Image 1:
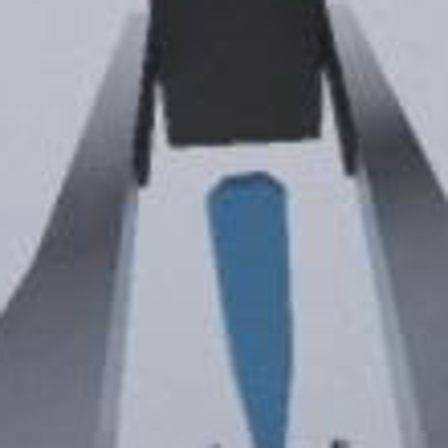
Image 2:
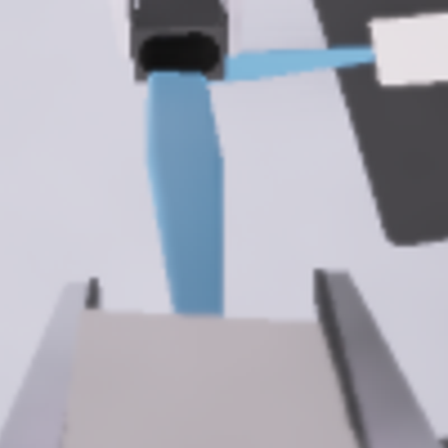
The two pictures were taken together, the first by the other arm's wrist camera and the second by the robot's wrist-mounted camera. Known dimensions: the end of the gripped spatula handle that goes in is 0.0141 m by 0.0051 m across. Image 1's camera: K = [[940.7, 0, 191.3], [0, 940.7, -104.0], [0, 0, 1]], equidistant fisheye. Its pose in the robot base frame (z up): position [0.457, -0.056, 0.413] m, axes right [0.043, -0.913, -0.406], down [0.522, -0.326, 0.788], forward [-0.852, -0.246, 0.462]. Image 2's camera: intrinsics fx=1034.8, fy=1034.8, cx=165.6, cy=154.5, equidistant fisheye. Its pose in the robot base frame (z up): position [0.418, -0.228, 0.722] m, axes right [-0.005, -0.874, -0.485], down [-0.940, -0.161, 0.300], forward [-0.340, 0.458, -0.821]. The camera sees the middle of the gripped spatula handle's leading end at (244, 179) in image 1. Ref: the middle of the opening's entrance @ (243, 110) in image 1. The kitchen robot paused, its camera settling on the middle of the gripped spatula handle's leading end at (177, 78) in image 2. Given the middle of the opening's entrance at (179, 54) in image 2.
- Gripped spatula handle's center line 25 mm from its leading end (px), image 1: (252, 267)
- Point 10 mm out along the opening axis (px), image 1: (245, 151)
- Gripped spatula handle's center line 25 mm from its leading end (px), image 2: (180, 109)
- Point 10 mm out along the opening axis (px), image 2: (179, 66)
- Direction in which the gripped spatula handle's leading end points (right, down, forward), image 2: [-0.01, -0.33, 0.95]
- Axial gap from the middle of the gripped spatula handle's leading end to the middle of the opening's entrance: 17.9 mm
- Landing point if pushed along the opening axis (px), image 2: (177, 56)
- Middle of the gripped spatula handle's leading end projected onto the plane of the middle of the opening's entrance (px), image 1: (240, 108)
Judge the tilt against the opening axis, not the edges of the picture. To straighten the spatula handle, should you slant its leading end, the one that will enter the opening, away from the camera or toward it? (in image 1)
toward
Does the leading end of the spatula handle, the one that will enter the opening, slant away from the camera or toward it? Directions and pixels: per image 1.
away
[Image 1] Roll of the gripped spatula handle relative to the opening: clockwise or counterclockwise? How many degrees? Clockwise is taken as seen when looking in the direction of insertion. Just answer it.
7° clockwise
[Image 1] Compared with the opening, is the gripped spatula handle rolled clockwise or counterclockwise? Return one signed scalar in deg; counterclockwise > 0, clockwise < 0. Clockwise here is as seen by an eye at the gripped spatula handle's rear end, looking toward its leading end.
-7
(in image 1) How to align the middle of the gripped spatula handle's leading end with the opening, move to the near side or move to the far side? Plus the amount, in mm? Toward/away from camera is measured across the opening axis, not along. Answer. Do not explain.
0.4 mm to the near side
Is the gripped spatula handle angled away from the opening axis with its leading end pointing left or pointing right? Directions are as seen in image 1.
Left
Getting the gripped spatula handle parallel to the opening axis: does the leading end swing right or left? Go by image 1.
Right
